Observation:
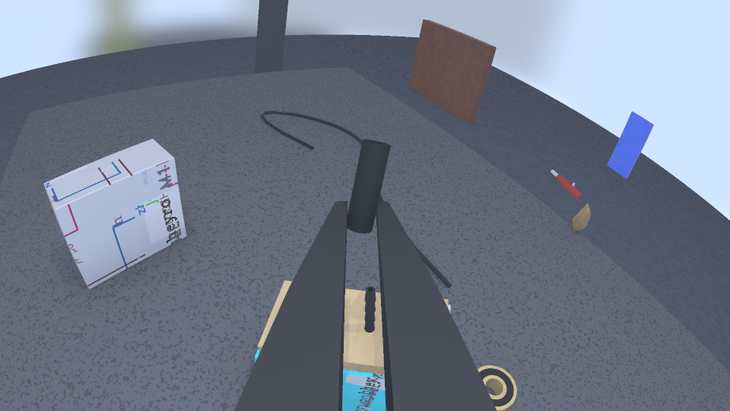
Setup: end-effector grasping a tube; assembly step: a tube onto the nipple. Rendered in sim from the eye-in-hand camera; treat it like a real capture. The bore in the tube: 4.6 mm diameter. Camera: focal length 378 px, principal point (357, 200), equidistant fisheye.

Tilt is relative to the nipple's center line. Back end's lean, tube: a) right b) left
a
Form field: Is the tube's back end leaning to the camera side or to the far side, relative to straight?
The back end leans 19° to the far side.
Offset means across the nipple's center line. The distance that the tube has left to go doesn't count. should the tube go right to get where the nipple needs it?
yes
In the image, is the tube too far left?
Yes
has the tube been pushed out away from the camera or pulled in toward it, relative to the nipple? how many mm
pushed out away from the camera, 5 mm
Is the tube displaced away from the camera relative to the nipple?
Yes
